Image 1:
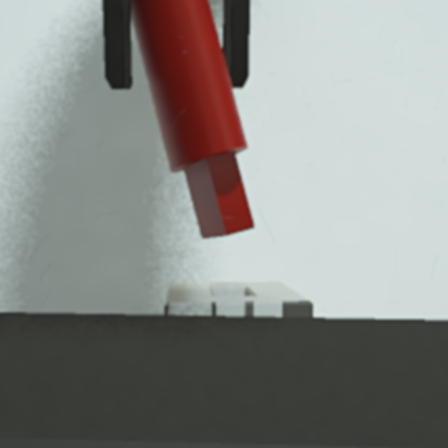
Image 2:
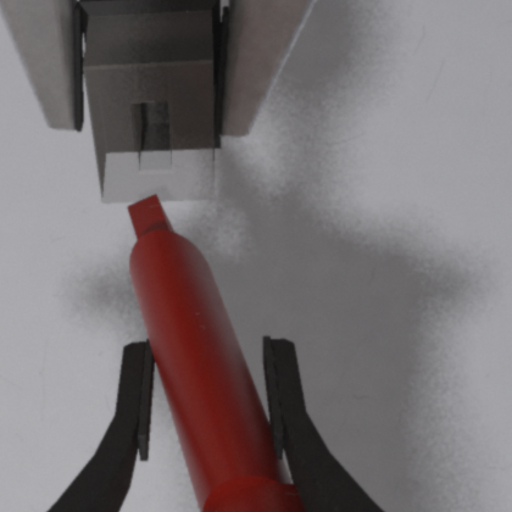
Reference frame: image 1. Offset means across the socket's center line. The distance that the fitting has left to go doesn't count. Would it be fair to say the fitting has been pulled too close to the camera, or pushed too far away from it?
pushed
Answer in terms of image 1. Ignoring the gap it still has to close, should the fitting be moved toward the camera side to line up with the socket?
Yes
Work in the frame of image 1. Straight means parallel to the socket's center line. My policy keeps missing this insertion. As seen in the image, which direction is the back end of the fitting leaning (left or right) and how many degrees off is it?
Left, 14 degrees
